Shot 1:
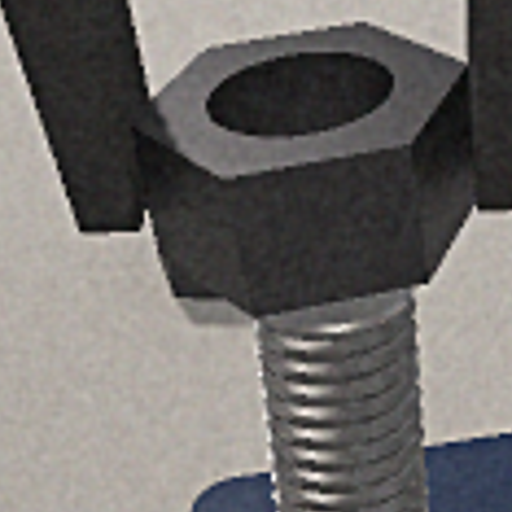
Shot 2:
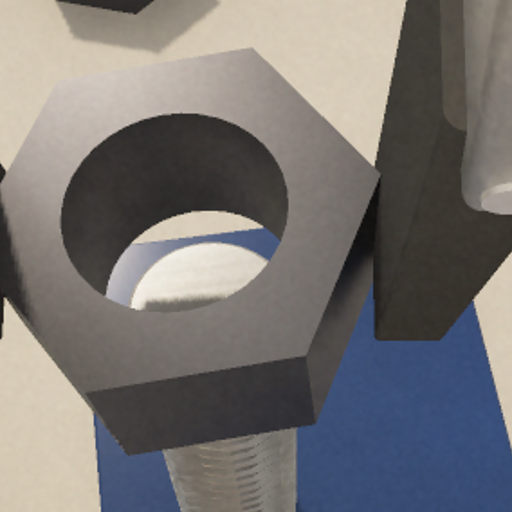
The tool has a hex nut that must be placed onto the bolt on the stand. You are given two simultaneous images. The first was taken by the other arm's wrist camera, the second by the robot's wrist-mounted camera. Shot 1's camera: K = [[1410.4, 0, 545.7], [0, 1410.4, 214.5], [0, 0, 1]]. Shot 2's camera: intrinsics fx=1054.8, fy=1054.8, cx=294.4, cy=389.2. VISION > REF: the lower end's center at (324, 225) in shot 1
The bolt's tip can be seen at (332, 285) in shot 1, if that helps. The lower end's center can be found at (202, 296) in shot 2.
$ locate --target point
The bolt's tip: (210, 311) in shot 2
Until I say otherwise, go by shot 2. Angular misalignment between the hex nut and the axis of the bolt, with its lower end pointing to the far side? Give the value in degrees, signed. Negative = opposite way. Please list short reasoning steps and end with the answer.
Lower end at (202, 296)
20 mm back along its center line: (174, 210)
If it were straight, that would be at (187, 201)
The difference has a component of 7.2 px to the near side
At about 7.81 px/mm, that's 7.2 / 7.81 = 0.9 mm
Its top leans asin(0.9 / 20) = 3° that way, so its lower end points to the far side
Final answer: 3

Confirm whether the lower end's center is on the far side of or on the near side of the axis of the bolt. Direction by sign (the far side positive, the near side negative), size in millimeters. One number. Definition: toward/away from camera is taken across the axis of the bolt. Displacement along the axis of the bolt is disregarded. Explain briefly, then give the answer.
Shot 2: lower end at (202, 296), bolt at (210, 311)
Shot 1: lower end at (324, 225), bolt at (332, 285)
Let g be the gap along the axis, d the offset away from shot 2's camera, and s the offset to the right in shot 2
s ≈ -0.7 mm
In shot 2 it looks 2.0 mm out along the axis: 0.49 g + 0.87 d = 2.0
In shot 1 it looks 8.2 mm out along the axis: 0.86 g + 0.5 d + 0.04 s = 8.2
Solving: g = 12.2 mm, d = -4.6 mm
Final answer: -4.6

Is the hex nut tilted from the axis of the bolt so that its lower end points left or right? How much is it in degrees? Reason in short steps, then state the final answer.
Lower end at (202, 296)
20 mm back along its center line: (174, 210)
If it were straight, that would be at (187, 201)
The difference has a component of 14.1 px left
At about 9.44 px/mm, that's 14.1 / 9.44 = 1.5 mm
Its top leans asin(1.5 / 20) = 4° that way, so its lower end points right
Final answer: Right, 4°

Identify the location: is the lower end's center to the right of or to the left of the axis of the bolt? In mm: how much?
Left, 0.7 mm
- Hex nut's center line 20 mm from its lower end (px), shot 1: (301, 94)
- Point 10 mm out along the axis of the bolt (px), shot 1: (326, 224)
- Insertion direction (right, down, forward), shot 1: [0.01, 0.88, 0.47]
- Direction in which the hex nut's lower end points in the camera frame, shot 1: [0.07, 0.85, 0.52]
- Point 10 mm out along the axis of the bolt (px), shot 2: (204, 272)
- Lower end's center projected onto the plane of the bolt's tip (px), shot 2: (209, 342)
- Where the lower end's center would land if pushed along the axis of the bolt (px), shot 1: (331, 302)
